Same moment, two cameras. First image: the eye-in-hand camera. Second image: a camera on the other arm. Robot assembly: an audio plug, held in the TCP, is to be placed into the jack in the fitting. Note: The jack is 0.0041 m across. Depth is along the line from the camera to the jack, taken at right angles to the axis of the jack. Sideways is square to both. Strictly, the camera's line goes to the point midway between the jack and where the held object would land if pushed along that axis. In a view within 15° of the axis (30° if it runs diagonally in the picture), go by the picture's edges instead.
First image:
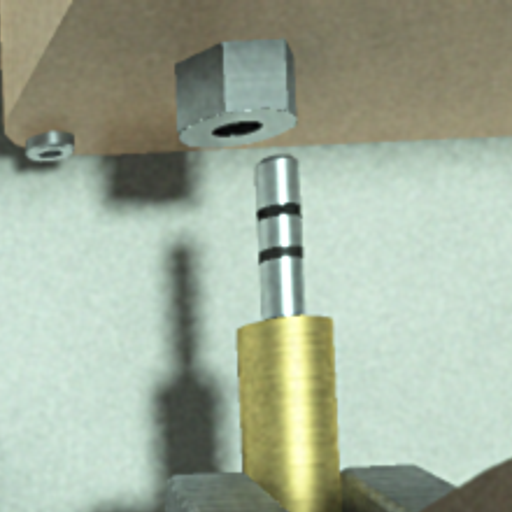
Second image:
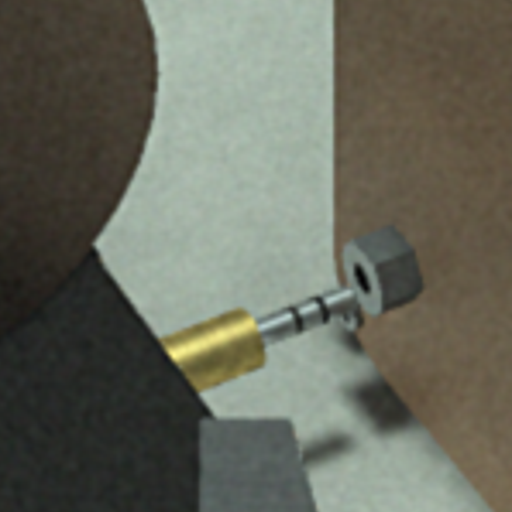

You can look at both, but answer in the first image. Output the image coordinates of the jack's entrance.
[237, 128]

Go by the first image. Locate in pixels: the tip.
[276, 159]

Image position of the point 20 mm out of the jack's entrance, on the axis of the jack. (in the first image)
[246, 364]

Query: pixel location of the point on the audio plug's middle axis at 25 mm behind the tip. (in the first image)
[289, 456]

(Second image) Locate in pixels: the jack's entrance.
[362, 278]

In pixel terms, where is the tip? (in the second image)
[353, 296]

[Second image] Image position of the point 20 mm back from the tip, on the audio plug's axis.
[205, 355]

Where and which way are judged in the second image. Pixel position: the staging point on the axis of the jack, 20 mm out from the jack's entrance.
[216, 336]

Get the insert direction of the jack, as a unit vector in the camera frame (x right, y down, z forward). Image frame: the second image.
[0.89, -0.30, 0.35]

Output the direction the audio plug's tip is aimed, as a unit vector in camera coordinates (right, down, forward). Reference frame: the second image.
[0.89, -0.30, 0.36]

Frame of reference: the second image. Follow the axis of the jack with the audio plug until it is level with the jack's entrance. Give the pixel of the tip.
[374, 288]

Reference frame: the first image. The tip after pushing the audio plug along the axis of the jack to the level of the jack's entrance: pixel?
[275, 123]

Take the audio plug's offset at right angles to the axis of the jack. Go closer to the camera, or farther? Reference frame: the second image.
Farther.
